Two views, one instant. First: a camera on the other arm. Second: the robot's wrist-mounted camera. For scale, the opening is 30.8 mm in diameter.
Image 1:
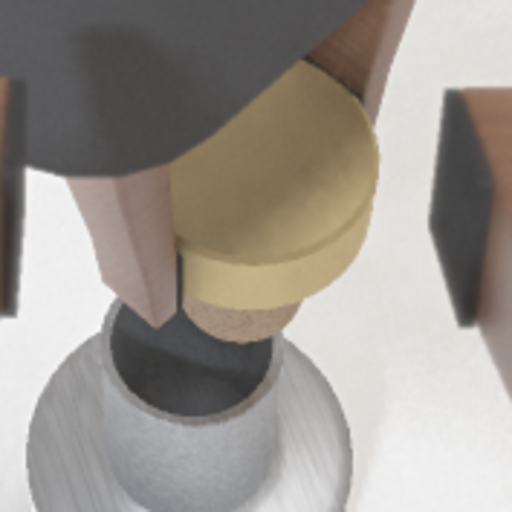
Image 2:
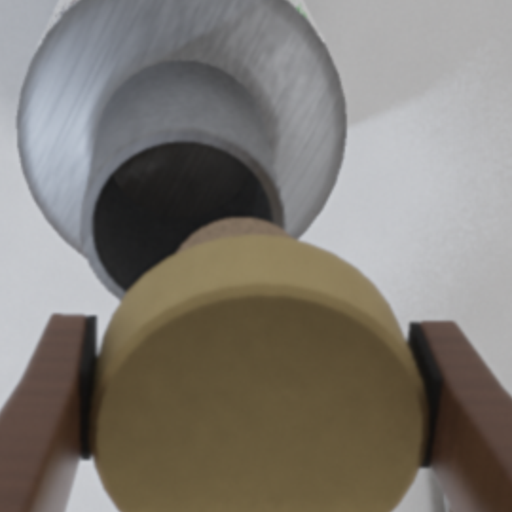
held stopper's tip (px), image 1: x=240, y=286
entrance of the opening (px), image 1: x=191, y=342
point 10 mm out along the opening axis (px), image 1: x=192, y=317
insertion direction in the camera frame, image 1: [0.06, 0.55, 0.83]
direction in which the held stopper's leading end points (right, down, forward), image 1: [0.06, 0.55, 0.83]
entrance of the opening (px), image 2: x=182, y=229
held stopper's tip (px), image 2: x=239, y=285
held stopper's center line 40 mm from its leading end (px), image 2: x=255, y=416
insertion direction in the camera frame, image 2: [0.03, -0.47, 0.88]
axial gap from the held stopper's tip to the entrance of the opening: 14.5 mm
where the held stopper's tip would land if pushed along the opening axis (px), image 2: x=235, y=249
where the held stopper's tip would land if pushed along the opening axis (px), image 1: x=238, y=323
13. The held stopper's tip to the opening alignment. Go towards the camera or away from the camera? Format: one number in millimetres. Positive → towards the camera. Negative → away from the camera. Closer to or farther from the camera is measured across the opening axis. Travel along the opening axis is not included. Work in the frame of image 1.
4.6
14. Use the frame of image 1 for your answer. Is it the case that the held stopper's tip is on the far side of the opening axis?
yes
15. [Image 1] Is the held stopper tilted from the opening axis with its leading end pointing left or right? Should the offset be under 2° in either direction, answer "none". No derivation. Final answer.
none
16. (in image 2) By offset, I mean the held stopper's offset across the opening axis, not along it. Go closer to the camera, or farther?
Closer.
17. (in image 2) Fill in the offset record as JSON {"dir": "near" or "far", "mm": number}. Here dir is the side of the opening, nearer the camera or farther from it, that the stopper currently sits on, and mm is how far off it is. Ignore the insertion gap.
{"dir": "far", "mm": 4.4}
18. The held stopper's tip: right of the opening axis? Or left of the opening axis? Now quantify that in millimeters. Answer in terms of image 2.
right, 8.7 mm
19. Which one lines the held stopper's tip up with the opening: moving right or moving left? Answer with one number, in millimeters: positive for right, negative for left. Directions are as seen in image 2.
-8.7
